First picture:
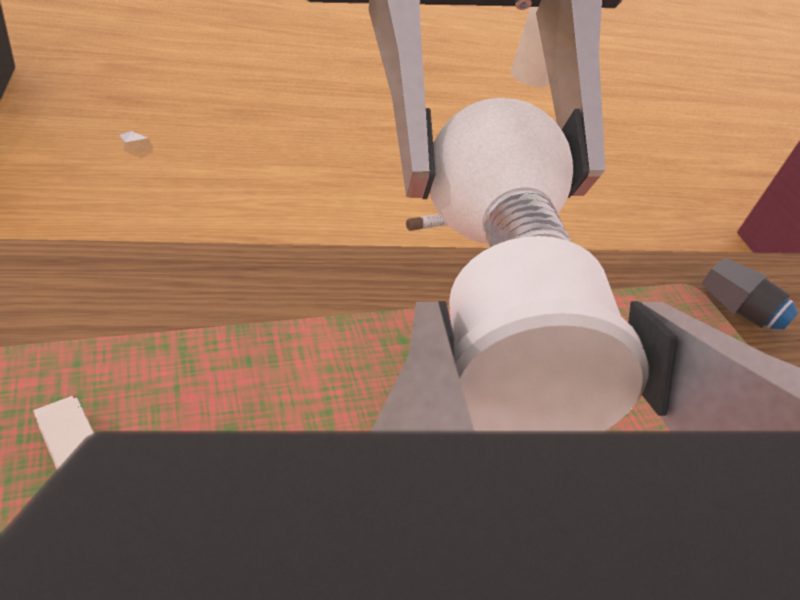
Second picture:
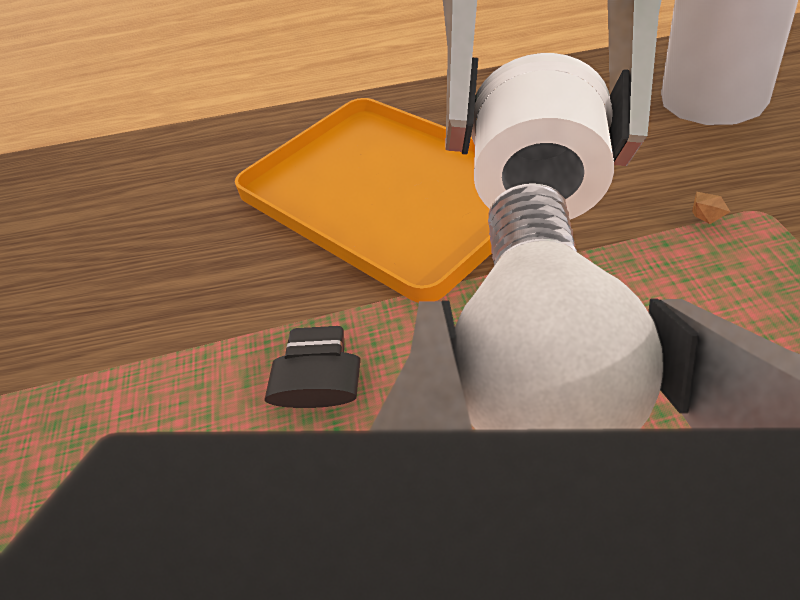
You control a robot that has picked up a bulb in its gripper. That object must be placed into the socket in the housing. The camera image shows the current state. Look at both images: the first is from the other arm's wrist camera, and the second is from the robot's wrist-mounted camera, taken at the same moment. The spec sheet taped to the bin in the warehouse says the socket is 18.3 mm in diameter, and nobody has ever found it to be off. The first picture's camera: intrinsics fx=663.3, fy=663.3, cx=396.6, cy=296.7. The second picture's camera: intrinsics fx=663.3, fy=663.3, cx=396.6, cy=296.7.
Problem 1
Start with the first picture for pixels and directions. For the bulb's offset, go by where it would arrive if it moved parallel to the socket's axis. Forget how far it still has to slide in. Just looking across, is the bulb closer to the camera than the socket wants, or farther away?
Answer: farther away
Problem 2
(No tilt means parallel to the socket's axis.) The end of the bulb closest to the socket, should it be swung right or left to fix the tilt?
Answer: It should be swung left.
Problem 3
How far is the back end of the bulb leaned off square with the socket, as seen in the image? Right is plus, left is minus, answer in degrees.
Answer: -6°
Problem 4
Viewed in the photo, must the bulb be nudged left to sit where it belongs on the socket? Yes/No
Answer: Yes
